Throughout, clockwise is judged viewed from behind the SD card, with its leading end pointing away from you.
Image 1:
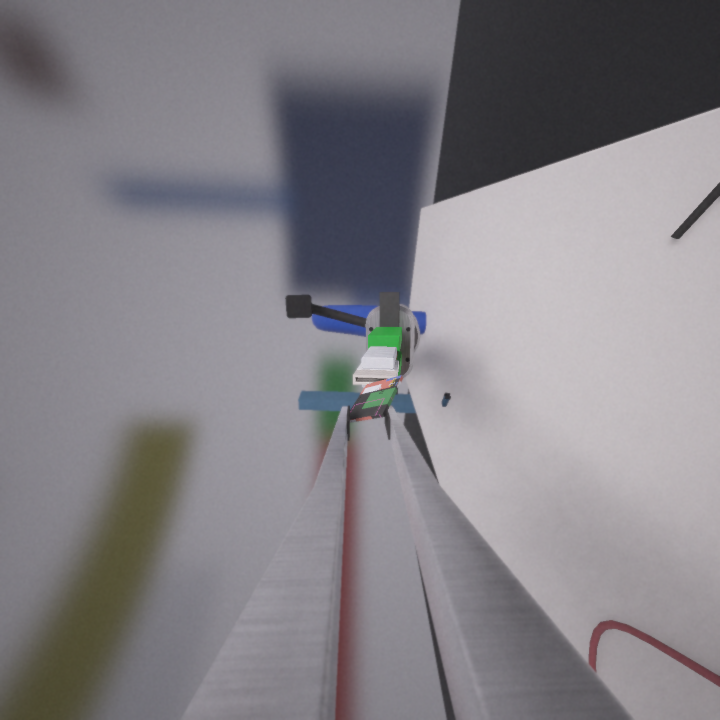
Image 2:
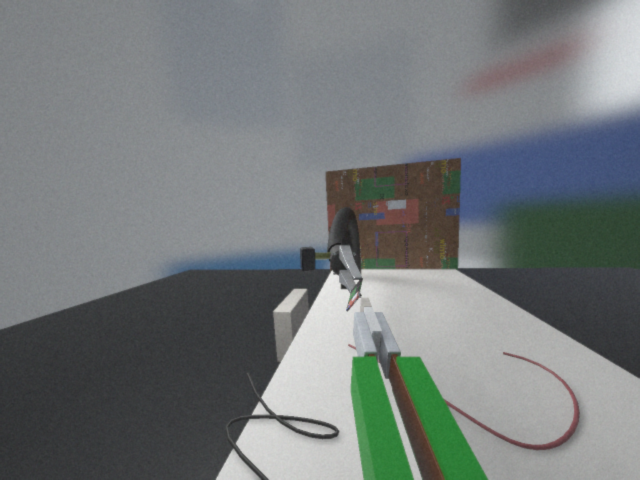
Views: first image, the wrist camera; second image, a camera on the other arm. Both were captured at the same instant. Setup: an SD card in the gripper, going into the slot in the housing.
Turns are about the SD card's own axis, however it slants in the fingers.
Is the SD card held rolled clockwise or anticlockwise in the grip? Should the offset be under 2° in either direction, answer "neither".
Anticlockwise
